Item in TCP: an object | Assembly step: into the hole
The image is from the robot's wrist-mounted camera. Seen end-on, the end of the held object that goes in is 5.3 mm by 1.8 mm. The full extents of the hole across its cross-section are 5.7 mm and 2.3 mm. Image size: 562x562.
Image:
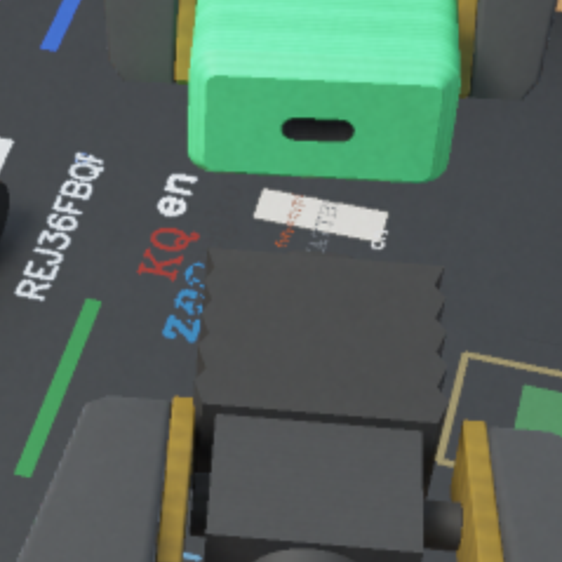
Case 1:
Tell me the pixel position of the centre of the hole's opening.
[317, 130]

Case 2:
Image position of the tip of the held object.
[319, 261]

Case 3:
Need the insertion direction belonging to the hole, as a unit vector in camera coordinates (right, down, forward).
[0.10, -0.75, 0.66]

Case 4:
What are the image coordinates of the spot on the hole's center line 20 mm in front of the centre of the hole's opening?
[310, 312]

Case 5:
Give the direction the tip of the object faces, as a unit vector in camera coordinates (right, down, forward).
[0.10, -0.74, 0.66]

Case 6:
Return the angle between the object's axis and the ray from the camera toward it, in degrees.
43

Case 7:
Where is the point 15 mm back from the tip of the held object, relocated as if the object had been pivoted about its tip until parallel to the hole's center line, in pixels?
[314, 423]

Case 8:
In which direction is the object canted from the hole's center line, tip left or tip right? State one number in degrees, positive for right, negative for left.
0

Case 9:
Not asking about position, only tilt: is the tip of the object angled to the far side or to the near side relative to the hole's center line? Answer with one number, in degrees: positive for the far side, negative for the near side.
+1

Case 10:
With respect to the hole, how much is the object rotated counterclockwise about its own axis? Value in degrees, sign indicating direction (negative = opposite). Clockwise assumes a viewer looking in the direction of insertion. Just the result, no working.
-2

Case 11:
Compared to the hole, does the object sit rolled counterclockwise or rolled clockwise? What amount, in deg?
2° clockwise

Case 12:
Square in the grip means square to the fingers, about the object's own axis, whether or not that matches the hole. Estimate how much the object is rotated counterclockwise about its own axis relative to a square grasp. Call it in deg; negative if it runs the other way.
0

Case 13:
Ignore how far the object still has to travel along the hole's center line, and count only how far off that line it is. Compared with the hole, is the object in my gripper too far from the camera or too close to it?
It's too close to the camera.

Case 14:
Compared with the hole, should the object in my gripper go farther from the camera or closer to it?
It should go farther from the camera.

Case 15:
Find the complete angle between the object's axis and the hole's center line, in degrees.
1
